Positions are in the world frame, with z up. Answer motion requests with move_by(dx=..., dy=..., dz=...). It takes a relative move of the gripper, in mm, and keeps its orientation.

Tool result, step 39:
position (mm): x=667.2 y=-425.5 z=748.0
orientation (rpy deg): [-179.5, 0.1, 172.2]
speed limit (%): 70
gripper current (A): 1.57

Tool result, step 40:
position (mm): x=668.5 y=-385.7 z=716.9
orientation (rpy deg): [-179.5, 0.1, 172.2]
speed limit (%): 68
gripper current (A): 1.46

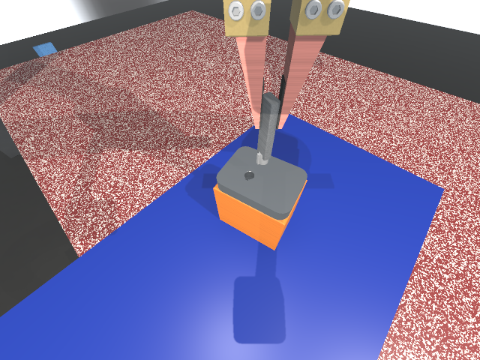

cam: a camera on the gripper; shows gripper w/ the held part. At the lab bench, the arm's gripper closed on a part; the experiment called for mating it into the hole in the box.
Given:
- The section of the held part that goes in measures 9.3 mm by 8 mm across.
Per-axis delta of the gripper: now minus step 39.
x=1.3 y=39.8 z=-31.1
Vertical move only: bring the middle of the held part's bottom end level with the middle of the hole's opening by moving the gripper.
move_by(dx=0.0, dy=0.0, dz=-21.3)
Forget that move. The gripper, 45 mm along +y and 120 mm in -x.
move_by(dx=-120.0, dy=45.0, dz=0.0)
